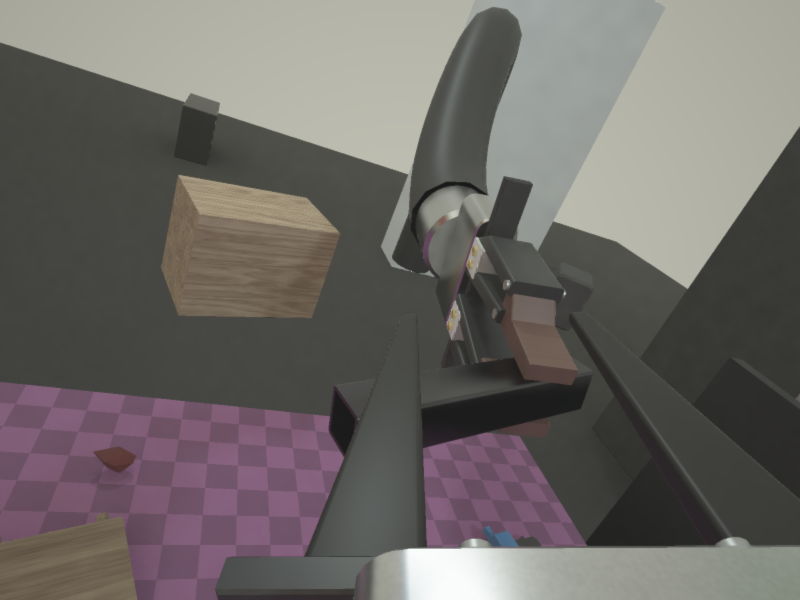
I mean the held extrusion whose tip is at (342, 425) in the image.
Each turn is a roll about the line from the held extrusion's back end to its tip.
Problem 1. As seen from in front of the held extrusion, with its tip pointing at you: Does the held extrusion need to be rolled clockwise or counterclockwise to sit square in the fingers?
Clockwise

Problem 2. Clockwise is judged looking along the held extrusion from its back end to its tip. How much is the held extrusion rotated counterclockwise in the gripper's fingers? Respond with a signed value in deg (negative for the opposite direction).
-7.9

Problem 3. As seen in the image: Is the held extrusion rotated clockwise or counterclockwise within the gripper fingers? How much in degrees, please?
Counterclockwise, 7.9°

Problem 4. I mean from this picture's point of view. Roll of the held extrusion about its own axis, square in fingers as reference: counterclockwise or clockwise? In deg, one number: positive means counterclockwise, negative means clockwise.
7.9
